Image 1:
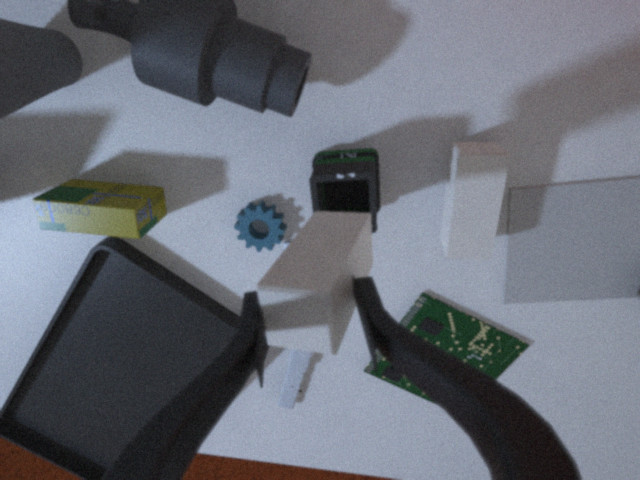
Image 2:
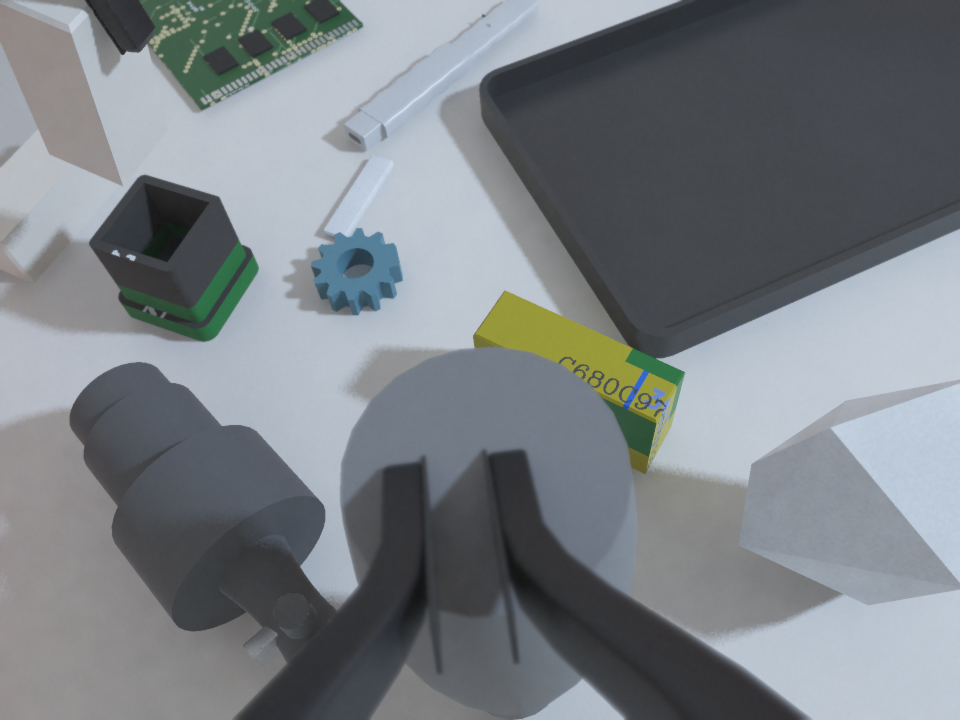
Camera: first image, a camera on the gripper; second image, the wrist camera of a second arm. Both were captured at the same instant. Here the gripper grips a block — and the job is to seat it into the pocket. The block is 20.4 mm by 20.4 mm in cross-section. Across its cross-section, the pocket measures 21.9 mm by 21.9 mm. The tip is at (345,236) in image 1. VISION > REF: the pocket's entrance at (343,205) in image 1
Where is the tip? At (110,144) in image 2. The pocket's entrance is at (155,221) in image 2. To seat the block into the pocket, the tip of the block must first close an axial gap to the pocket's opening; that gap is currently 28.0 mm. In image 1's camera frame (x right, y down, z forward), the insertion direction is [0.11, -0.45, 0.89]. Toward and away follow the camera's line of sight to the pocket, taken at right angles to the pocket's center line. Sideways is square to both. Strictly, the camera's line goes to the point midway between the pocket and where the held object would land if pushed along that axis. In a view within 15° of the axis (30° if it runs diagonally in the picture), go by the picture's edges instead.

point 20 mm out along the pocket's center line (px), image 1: (341,224)
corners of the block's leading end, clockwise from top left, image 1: (318,212), (368,214), (371,260), (323,256)
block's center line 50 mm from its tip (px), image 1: (296,320)
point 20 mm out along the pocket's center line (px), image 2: (126,171)
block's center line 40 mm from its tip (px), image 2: (68,20)
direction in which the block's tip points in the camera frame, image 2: [-0.13, 0.45, 0.89]
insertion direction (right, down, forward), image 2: [0.06, 0.51, 0.86]
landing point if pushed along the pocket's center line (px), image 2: (151,216)
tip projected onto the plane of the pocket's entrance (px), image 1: (348,207)
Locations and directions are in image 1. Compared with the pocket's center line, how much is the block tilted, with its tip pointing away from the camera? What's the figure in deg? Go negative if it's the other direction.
-3
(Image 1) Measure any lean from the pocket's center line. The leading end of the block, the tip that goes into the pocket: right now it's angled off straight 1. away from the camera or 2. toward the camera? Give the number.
2
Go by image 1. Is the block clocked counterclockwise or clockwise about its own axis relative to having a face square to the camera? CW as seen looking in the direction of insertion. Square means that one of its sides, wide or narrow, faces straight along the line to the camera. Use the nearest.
counterclockwise
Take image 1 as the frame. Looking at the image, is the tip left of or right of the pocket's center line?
right
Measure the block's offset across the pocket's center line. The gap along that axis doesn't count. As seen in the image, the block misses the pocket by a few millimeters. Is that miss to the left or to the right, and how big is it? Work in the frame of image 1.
To the right, 2.1 mm
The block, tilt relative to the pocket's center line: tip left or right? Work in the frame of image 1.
right
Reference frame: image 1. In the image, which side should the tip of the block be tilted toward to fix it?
Left
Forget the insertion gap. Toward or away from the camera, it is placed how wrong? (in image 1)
Too far away from the camera
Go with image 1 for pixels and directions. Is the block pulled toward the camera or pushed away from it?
pushed
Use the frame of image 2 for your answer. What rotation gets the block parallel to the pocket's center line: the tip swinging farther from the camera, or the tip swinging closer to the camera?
closer
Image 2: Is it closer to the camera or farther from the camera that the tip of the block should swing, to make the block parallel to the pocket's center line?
closer
